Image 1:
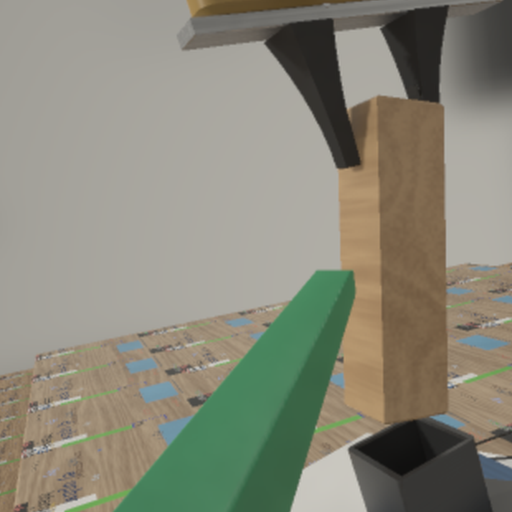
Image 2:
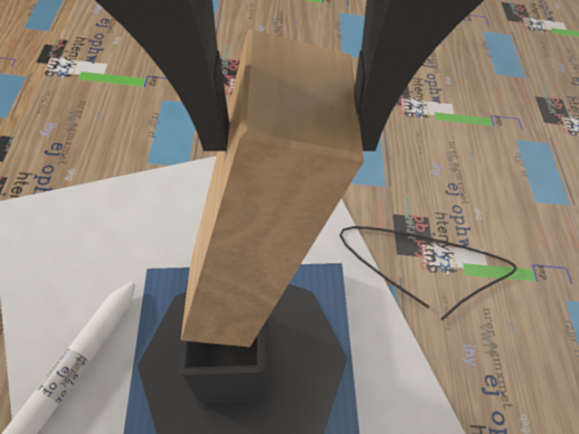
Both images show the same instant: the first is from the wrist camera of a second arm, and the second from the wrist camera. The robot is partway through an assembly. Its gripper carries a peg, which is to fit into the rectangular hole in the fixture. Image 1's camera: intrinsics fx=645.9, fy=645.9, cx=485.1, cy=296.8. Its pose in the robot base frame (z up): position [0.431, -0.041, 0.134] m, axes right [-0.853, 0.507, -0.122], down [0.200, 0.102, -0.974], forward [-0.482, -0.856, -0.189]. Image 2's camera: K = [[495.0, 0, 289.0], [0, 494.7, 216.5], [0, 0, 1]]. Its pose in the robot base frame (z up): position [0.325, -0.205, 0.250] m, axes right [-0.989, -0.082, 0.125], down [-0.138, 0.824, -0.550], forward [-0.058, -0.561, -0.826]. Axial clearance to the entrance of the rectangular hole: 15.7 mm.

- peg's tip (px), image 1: (395, 410)
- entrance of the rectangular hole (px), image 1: (409, 443)
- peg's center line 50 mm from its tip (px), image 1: (392, 295)
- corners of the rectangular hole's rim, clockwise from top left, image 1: (355, 447), (414, 416), (465, 438), (402, 474)
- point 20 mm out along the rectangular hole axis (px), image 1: (397, 402)
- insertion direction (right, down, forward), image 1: [0.22, 0.94, 0.26]
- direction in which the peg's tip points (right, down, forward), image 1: [0.01, 1.00, 0.08]
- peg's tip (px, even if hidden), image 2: (219, 302)
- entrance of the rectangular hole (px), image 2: (223, 321)
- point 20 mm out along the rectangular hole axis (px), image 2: (218, 304)
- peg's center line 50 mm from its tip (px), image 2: (240, 247)
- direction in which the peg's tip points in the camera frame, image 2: [-0.28, 0.55, 0.79]
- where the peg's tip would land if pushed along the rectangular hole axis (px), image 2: (222, 315)
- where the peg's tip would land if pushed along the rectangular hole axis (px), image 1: (404, 441)

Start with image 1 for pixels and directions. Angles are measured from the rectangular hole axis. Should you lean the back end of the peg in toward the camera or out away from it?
toward

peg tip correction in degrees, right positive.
14.2

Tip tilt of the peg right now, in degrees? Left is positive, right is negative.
+14.2°

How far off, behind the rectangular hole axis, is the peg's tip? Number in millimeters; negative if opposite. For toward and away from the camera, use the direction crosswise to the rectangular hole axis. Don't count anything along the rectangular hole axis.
2.7

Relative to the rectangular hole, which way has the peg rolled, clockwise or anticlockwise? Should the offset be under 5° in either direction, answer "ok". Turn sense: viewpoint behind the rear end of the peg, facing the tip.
ok

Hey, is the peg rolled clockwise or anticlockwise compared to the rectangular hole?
clockwise

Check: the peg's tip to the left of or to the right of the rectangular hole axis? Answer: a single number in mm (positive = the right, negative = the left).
-1.9

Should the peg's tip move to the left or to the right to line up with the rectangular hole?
right
